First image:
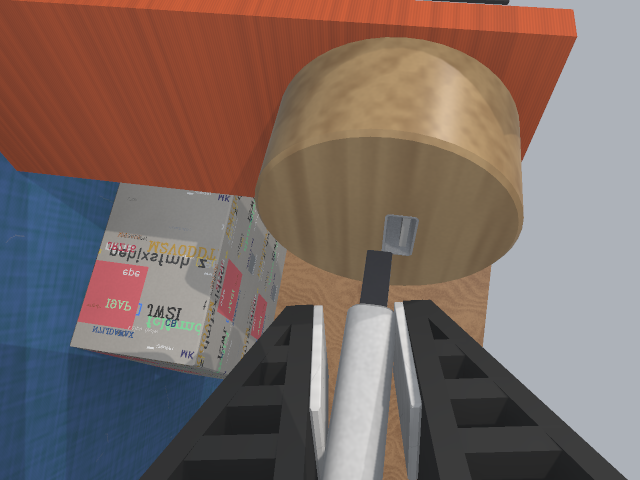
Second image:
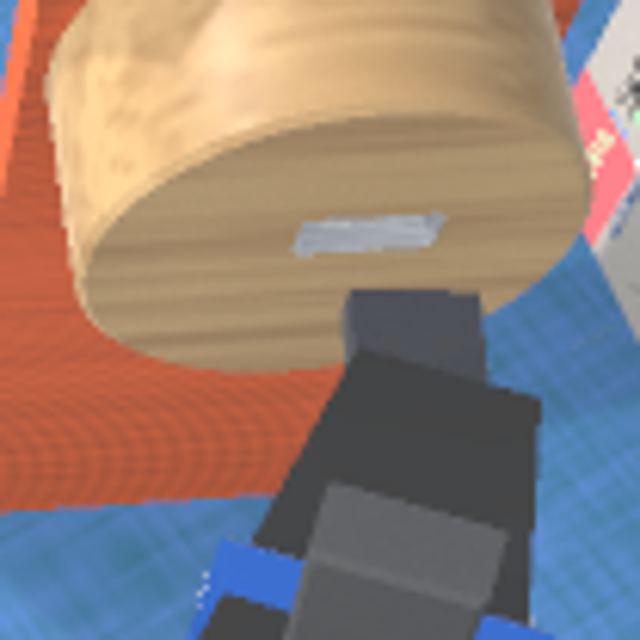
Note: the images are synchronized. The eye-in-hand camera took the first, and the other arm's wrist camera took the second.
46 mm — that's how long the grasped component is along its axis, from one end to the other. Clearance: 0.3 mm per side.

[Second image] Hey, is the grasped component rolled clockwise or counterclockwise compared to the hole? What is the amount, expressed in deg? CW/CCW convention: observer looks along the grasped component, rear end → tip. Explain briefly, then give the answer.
Across its tip, its midline runs from [344, 299] to [475, 302]
Matched to the hole, that would run from [345, 298] to [474, 303]
So it's rolled about 1° counterclockwise
So: 1° counterclockwise
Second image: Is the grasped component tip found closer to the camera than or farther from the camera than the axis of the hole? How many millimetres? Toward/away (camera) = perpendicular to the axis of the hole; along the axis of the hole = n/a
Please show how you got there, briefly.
The second image: tip at [410, 300], hole at [368, 234]
The first image: tip at [378, 269], hole at [399, 236]
Let g be the gap along the axis, d the offset away from the second image's camera, and s the offset to the right in the second image
s ≈ 2.5 mm
In the second image it looks 6.7 mm out along the axis: 0.88 g + 0.48 d = 6.7
In the first image it looks -3.1 mm across the axis (right is positive): -0.95 d + 0.3 s = -3.1
Solving: g = 5.4 mm, d = 4.1 mm
So: 4.1 mm farther
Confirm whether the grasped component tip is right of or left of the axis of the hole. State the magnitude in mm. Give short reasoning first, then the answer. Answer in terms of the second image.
Tip at [410, 300], hole at [368, 234]
Gap along the axis ≈ 5.5 mm
Pushed straight in, it lands at [399, 248]
Its miss has a component of 27.5 px right
Scale that way ≈ 11.17 px/mm
Offset = 27.5 / 11.17 = 2.5 mm
So: 2.5 mm right
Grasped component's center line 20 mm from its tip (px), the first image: [366, 369]
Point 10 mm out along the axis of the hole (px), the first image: [394, 284]
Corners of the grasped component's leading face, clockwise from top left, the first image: [367, 248], [392, 251], [389, 288], [366, 285]
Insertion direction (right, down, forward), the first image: [0.17, -0.84, 0.51]
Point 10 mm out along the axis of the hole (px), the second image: [387, 330]
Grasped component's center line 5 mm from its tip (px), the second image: [414, 349]
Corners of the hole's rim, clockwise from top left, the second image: [306, 223], [442, 215], [428, 244], [295, 252]
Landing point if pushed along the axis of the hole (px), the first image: [381, 244]
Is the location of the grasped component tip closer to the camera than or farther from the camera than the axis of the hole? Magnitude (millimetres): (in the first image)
3.6 mm farther
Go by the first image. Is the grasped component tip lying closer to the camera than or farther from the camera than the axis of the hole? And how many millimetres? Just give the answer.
3.6 mm farther
